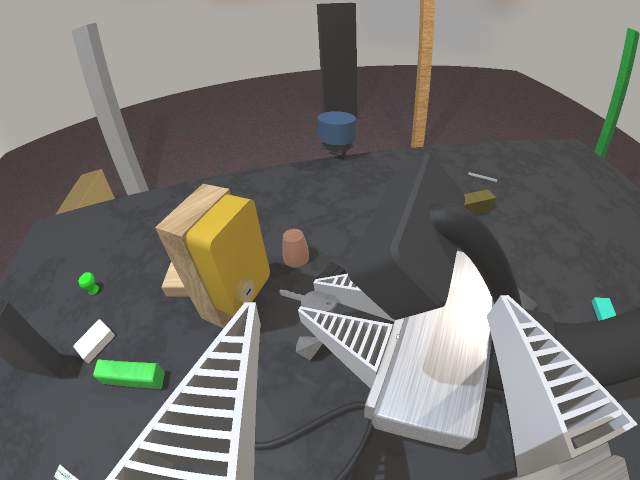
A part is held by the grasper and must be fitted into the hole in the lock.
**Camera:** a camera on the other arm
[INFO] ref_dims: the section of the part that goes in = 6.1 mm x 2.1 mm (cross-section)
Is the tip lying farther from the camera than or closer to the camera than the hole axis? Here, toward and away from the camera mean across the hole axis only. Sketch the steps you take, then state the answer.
Tip at (280, 291), hole at (248, 291)
Gap along the axis ≈ 22.6 mm
Pushed straight in, it lands at (255, 282)
Its miss has a component of 3.3 px farther from the camera
Scale that way ≈ 0.6 px/mm
Offset = 3.3 / 0.6 = 5.5 mm
Final answer: Farther

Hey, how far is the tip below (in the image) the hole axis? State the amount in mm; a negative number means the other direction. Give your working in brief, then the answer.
Tip at (280, 291), hole at (248, 291)
Gap along the axis ≈ 22.6 mm
Pushed straight in, it lands at (255, 282)
Its miss has a component of 10.9 px up in the image
Scale that way ≈ 1.27 px/mm
Offset = 10.9 / 1.27 = 8.6 mm
Final answer: -8.6

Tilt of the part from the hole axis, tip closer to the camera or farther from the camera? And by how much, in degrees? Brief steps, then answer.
If it were straight, the part would be seen about 67° from end-on
It's seen about 65° from end-on
Its tail end leans 67 - 65 = 2° closer to the camera, so its tip points farther from the camera
Final answer: Farther, 2 deg

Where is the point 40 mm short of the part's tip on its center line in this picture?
(328, 305)

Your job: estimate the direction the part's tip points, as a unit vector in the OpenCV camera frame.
[-0.92, -0.19, 0.35]

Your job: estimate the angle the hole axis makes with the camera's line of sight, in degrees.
62 deg

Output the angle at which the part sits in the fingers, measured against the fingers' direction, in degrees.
0 deg
